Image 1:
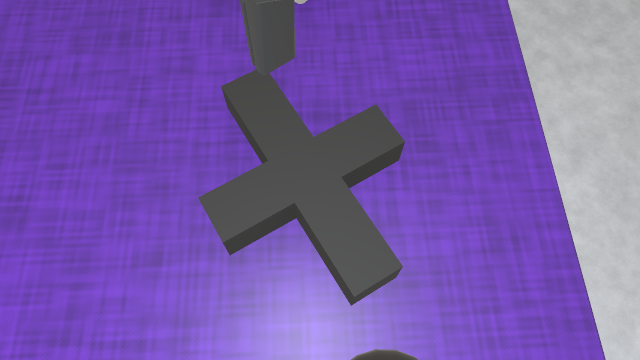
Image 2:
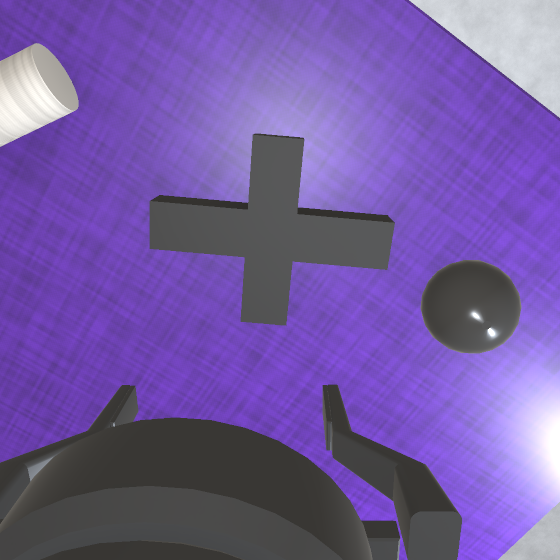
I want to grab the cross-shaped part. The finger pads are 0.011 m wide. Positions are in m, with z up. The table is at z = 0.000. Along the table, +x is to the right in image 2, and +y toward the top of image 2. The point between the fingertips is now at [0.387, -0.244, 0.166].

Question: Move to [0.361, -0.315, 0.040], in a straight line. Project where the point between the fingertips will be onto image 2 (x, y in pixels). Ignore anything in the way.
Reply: [216, 388]

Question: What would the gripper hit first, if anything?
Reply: Nothing

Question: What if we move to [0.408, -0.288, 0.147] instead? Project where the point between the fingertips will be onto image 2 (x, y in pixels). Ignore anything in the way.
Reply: [288, 463]

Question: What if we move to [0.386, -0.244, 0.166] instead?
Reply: [226, 397]
